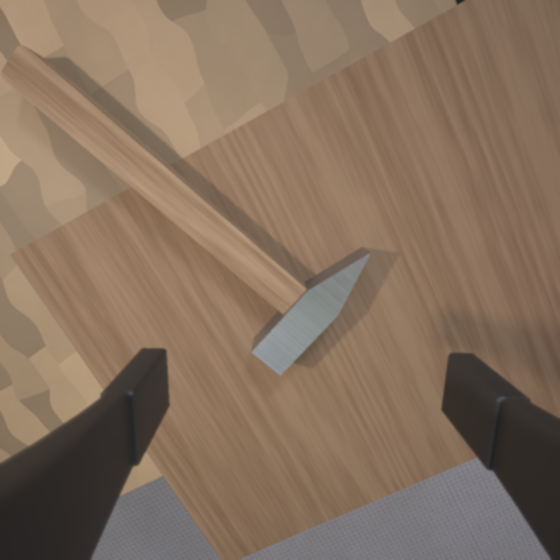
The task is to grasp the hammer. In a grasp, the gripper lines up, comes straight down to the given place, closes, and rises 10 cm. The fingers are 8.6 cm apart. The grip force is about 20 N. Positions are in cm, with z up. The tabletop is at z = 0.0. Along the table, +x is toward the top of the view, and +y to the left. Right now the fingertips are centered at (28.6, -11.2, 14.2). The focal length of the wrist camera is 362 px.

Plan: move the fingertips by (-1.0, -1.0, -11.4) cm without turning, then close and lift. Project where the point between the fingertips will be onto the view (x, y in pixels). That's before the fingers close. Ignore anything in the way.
(308, 304)

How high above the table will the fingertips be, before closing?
2.8 cm

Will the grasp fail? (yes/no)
yes

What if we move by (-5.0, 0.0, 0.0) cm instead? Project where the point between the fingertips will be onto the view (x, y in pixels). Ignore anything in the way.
(304, 512)

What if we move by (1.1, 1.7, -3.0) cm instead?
(257, 315)
